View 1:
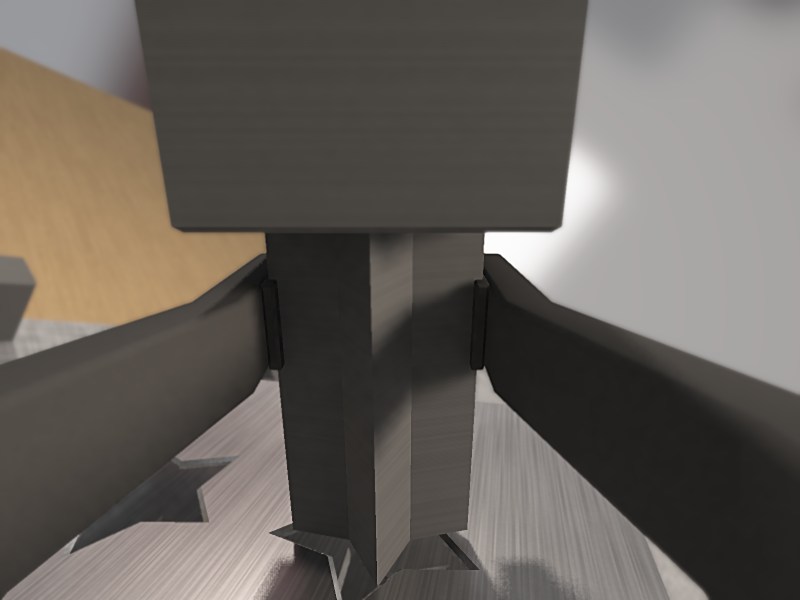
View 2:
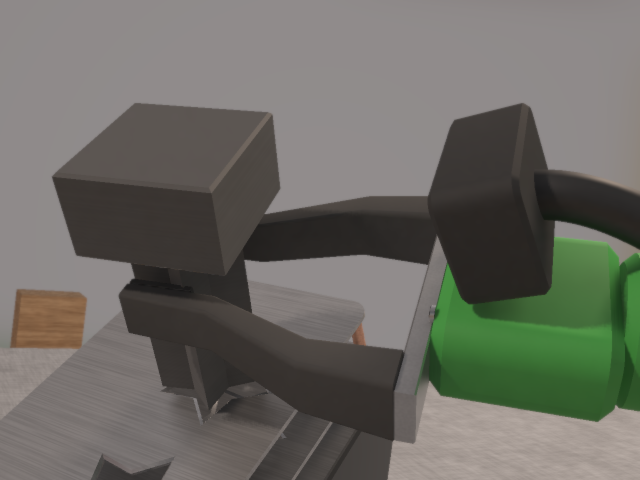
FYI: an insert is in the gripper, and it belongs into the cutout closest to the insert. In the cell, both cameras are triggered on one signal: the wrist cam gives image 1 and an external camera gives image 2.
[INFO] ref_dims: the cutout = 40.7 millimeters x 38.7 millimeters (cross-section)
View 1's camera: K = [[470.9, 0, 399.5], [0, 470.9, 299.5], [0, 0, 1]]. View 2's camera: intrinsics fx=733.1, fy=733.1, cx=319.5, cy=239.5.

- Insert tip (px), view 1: (381, 508)
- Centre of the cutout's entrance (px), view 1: (378, 526)
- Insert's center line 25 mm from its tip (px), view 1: (379, 410)
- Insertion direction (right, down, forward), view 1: [0.00, 0.98, 0.21]
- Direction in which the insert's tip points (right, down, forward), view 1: [0.00, 0.94, 0.33]
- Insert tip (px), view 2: (213, 371)
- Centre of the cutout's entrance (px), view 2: (221, 378)
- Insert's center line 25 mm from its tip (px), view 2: (203, 320)
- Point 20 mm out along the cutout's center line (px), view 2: (207, 337)
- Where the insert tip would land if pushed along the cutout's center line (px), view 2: (215, 376)
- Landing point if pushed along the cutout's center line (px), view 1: (381, 518)
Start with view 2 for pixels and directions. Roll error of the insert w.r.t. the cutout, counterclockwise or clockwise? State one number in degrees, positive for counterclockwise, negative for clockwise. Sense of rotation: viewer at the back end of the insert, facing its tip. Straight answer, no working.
+13.0
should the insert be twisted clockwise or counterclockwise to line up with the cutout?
clockwise
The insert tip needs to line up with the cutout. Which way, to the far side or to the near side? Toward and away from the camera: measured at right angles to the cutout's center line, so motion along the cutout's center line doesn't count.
Near side
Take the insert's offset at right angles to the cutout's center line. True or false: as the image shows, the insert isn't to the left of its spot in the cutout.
False
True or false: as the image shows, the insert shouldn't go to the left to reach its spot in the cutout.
True
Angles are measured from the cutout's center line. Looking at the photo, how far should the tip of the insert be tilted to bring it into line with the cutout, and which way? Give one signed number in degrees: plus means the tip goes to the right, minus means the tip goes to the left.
5.7°
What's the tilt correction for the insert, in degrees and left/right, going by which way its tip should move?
5.7° right
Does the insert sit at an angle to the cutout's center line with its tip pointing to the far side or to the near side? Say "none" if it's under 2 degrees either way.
Far side
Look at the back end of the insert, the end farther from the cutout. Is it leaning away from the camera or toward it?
Toward it
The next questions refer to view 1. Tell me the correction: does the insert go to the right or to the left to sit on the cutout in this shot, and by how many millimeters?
To the left, 1 millimeter
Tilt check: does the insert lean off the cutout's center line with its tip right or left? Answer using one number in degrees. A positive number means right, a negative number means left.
+0.6
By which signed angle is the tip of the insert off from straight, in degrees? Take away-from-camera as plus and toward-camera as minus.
+7.2°
